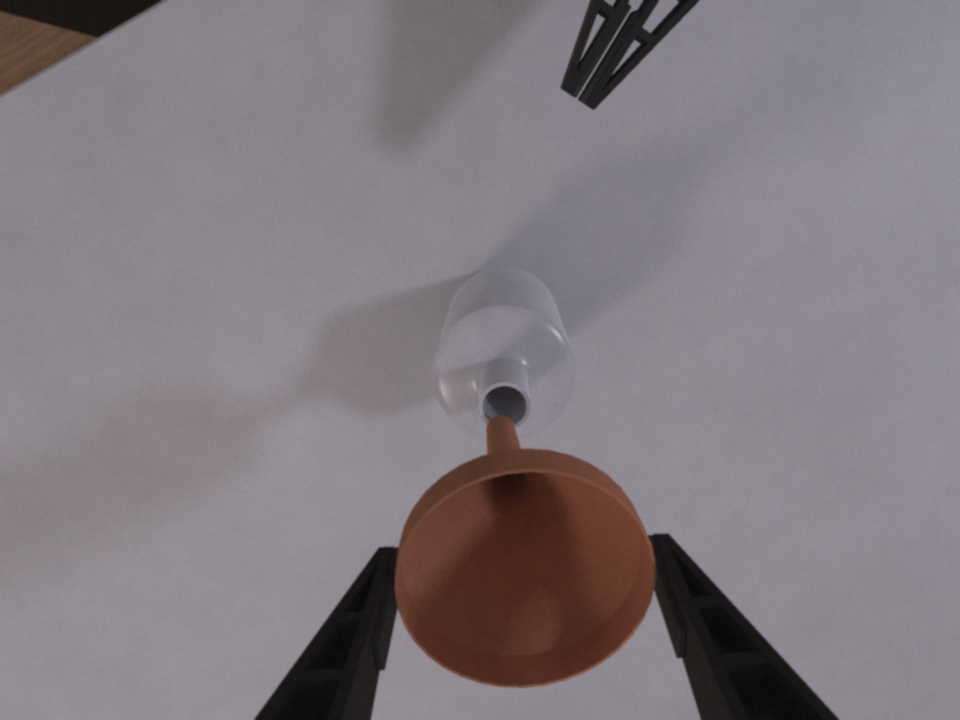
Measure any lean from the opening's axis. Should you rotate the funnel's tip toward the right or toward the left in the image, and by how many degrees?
Toward the right, 4°
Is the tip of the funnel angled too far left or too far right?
Too far left
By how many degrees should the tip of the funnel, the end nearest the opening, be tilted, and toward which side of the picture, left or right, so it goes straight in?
4° to the right
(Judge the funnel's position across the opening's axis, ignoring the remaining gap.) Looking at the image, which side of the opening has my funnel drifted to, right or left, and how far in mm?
Left, 2 mm
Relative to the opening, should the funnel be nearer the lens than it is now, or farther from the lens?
Nearer
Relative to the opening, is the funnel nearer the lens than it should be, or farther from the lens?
Farther
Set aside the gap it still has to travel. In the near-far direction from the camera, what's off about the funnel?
It's too far from the camera.
